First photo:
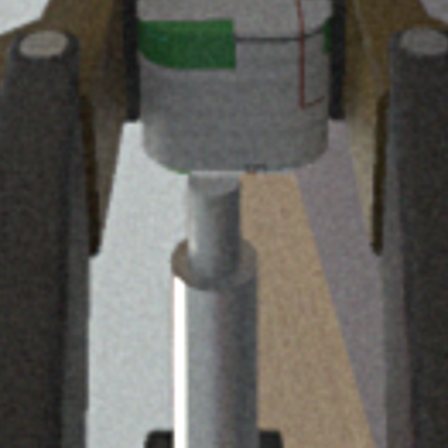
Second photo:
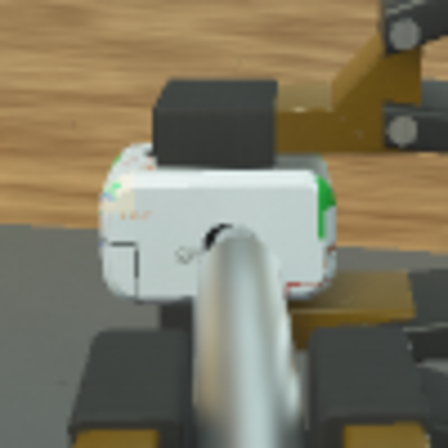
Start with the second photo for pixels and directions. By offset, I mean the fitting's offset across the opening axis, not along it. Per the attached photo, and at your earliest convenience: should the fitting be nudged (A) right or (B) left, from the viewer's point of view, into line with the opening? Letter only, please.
B
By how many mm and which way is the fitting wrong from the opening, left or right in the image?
2 mm right
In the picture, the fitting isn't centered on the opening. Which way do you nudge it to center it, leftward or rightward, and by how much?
Leftward, 2 mm
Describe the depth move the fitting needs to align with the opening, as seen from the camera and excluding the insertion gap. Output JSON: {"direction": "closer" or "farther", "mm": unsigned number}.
{"direction": "farther", "mm": 4}
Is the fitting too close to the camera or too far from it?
Too close
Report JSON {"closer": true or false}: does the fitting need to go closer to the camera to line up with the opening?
{"closer": false}
